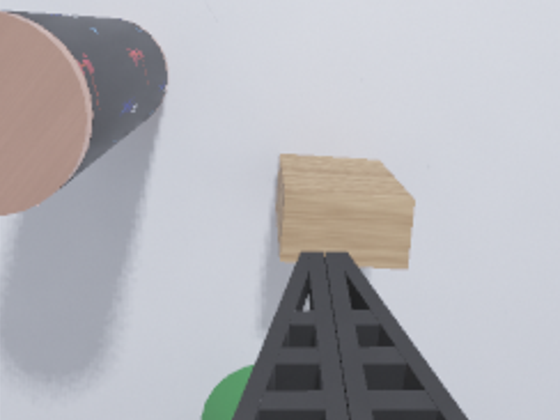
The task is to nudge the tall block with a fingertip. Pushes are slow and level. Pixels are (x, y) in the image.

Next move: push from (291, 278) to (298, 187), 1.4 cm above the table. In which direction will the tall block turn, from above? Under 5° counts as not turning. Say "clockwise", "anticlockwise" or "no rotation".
clockwise
